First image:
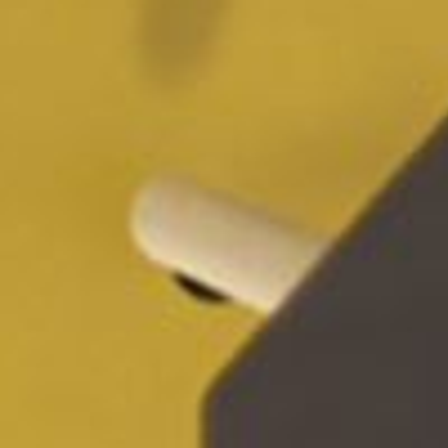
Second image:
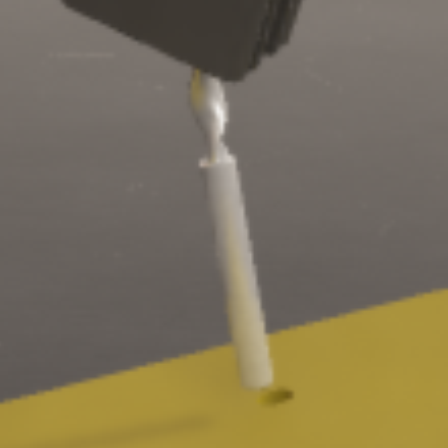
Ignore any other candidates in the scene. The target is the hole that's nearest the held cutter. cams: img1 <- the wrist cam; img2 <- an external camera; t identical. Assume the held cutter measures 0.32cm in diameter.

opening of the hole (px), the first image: [217, 253]
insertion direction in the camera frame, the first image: [-0.28, 0.02, 0.96]
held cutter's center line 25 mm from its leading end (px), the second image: [211, 128]
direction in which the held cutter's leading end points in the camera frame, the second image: [0.16, 0.87, 0.47]
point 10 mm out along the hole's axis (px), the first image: [313, 284]
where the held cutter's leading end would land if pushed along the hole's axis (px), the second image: [262, 410]
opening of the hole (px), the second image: [274, 397]
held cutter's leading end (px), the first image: [172, 215]
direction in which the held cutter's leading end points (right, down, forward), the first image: [-0.26, -0.01, 0.97]
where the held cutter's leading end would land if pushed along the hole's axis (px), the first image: [149, 208]
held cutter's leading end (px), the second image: [257, 385]
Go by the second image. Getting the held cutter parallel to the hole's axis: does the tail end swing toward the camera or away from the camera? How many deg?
away, 1.2°
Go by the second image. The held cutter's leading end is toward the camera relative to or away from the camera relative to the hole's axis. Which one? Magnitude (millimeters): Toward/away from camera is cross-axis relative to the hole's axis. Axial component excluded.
toward, 2.6 mm
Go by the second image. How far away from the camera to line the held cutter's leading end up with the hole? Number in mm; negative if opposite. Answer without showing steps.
2.6
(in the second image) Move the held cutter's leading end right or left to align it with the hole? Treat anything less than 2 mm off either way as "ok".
ok
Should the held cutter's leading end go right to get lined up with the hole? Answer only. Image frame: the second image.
yes
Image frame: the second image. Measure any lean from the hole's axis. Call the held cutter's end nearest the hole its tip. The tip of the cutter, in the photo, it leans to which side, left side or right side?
left
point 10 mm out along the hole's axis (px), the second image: [254, 299]
